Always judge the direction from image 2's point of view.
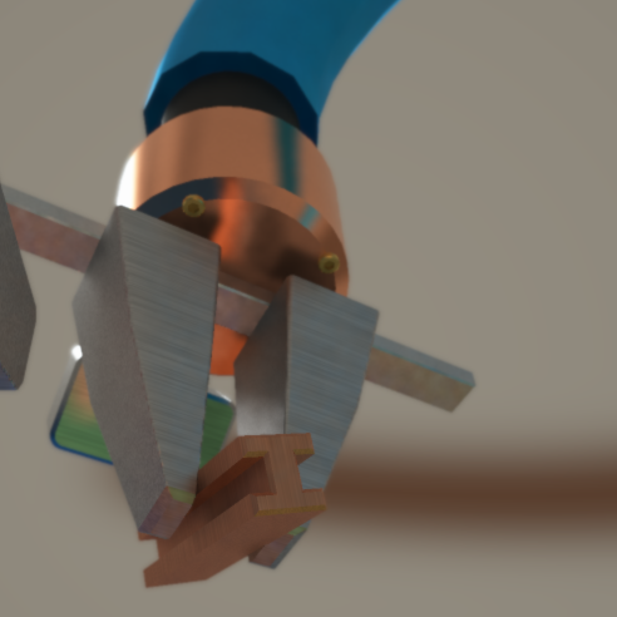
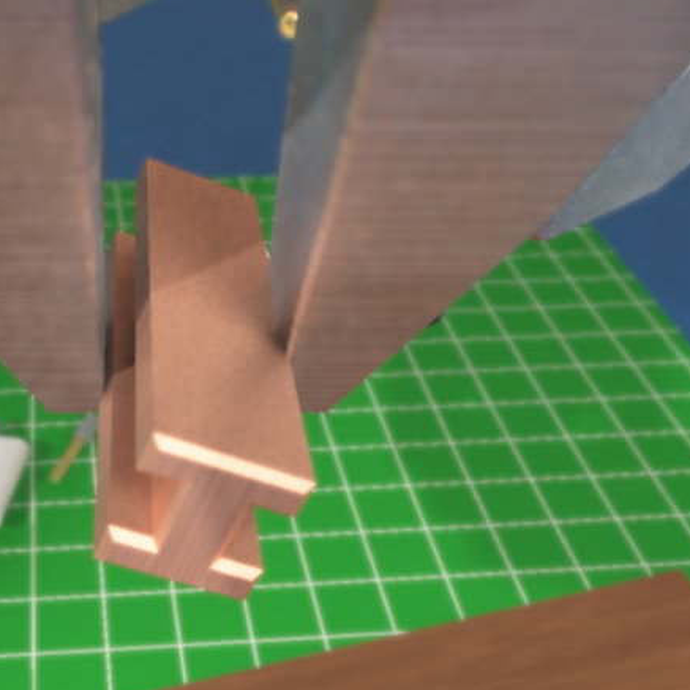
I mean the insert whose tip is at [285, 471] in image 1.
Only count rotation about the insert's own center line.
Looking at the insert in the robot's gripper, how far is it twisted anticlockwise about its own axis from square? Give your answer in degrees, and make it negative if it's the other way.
-21
